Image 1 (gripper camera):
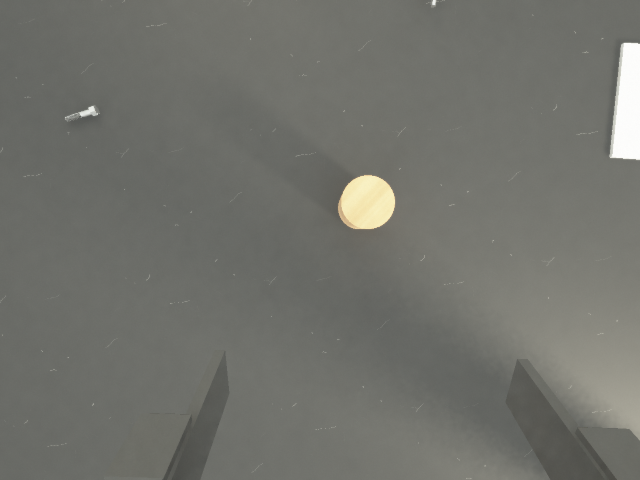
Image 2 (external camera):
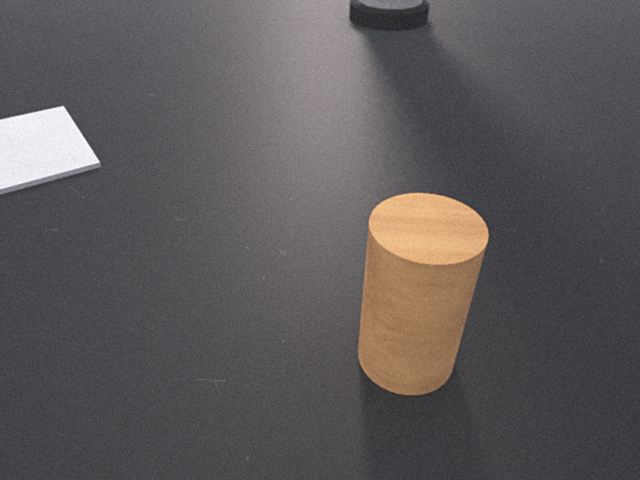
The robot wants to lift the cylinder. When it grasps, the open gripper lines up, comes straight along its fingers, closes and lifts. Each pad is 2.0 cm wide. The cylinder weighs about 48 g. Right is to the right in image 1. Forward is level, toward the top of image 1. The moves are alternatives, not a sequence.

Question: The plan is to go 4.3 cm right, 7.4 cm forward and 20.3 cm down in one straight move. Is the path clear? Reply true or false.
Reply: false

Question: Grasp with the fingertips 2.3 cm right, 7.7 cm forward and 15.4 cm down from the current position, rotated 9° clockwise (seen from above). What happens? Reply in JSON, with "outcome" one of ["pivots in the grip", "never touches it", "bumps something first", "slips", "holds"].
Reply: {"outcome": "holds"}

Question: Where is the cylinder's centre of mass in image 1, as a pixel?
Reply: (363, 205)

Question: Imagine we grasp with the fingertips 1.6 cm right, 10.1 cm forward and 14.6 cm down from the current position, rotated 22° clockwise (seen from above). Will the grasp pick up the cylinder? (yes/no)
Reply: no

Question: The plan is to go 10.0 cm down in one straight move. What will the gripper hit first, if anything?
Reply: Nothing

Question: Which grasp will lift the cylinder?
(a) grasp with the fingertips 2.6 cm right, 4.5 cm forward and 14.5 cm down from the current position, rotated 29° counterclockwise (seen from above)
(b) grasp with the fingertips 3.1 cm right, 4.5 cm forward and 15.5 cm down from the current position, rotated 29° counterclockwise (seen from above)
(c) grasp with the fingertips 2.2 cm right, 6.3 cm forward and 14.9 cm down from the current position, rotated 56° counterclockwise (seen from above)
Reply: (c)

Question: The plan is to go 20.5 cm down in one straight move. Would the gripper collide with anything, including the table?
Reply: Yes

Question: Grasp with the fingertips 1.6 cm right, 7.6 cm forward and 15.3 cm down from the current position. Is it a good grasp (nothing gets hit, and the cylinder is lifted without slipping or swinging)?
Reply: Yes

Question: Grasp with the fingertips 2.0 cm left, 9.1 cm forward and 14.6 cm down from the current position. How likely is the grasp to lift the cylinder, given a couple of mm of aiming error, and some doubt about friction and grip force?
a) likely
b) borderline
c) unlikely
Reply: c

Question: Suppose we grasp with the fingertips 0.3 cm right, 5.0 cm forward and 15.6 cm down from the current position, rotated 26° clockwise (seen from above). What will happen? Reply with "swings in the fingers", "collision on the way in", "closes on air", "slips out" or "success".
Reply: slips out

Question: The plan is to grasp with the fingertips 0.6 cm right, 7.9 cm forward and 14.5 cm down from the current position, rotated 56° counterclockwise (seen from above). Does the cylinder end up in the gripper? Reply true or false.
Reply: true

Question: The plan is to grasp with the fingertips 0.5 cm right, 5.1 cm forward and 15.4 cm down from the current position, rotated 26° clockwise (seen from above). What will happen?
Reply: It slips out as the fingers close.
